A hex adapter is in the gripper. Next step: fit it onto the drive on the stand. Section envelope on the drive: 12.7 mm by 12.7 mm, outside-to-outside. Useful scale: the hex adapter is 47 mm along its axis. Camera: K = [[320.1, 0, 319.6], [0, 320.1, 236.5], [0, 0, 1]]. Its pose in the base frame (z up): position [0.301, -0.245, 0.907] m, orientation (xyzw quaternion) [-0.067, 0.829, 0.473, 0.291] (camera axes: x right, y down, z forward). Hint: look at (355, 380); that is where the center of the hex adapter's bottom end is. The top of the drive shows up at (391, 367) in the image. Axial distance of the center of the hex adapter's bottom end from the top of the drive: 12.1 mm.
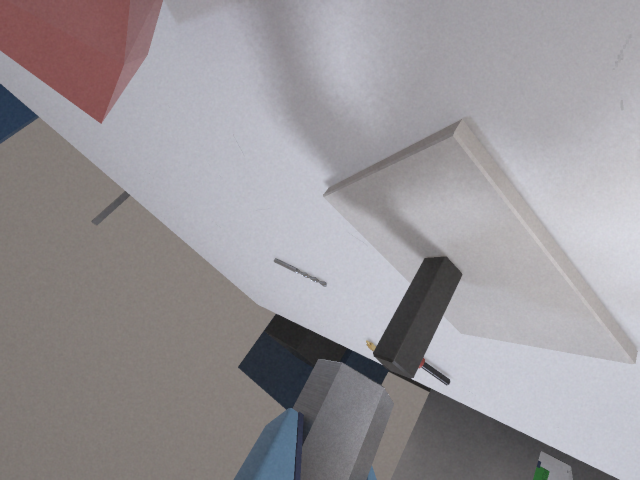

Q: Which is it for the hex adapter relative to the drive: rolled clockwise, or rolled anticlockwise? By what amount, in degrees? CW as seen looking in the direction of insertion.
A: Anticlockwise, 1°

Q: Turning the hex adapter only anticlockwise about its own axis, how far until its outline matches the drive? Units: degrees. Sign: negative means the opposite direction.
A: -1

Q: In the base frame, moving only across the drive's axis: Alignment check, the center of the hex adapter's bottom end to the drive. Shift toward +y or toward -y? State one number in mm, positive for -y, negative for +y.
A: -8.3

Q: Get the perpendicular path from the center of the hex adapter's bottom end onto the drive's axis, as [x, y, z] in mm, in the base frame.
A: [-8.1, 8.3, 0.0]

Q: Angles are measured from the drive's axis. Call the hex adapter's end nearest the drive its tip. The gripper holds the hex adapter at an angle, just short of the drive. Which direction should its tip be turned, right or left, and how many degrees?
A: Right, 5 degrees

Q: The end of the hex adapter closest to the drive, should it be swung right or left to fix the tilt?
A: It should be swung right.

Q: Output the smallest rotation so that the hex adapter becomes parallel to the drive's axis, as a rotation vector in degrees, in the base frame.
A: [-5, 6, 0]

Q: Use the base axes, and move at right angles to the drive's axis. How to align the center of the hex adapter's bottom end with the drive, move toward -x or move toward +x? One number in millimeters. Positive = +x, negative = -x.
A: -8.1

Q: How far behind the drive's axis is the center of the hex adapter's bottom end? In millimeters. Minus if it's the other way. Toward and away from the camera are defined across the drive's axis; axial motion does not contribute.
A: -7.3

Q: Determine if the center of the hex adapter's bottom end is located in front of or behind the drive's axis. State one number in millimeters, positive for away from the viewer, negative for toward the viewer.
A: -7.3

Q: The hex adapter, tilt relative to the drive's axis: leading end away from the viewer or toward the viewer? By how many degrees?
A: Away, 6°

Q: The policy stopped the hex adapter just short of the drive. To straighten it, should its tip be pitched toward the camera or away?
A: Its tip should be pitched toward the camera.

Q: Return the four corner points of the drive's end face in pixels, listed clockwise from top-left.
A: (373, 356), (391, 362), (410, 378), (391, 371)

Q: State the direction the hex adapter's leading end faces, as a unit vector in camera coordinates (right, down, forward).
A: [0.48, -0.73, 0.50]

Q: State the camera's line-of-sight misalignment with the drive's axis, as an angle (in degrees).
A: 80°

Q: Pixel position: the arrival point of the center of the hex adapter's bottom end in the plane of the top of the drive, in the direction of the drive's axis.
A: (372, 350)

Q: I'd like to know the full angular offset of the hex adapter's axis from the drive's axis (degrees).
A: 8°
